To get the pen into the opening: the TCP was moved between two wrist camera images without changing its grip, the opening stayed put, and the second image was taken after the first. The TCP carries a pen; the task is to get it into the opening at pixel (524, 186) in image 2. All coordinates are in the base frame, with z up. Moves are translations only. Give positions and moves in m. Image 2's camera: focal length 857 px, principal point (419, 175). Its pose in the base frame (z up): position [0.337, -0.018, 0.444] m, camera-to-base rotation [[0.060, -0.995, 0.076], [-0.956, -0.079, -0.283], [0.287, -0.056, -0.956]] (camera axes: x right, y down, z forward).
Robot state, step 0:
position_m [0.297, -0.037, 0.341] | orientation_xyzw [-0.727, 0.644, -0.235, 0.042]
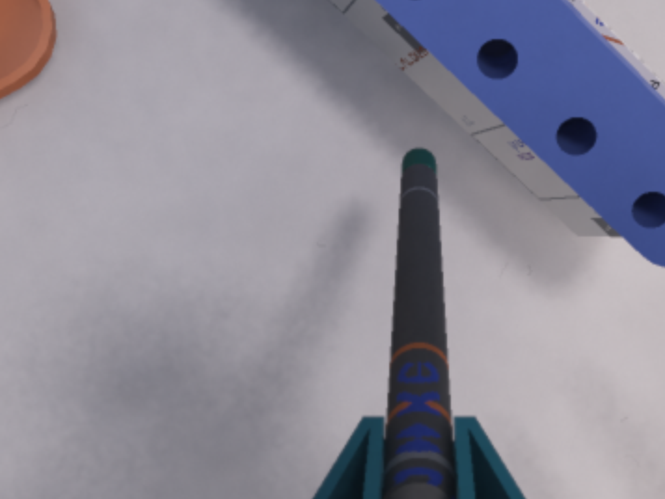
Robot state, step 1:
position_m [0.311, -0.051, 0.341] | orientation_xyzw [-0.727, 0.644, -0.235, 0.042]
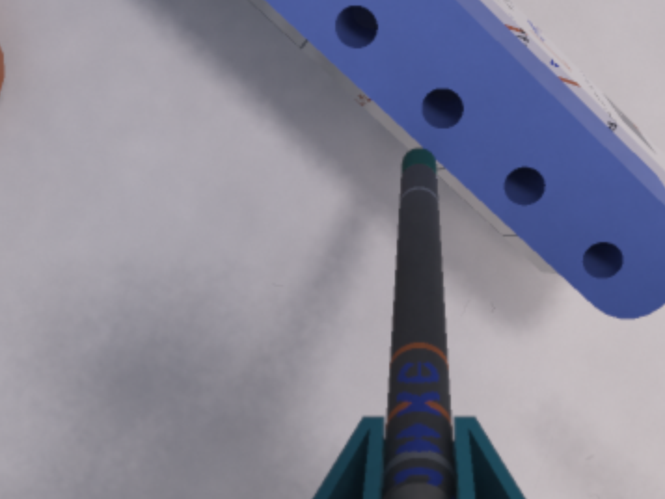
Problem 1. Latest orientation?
[-0.727, 0.644, -0.235, 0.042]

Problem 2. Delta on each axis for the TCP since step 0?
[0.014, -0.014, 0.000]

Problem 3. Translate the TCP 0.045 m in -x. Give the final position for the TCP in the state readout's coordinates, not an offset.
[0.266, -0.051, 0.341]
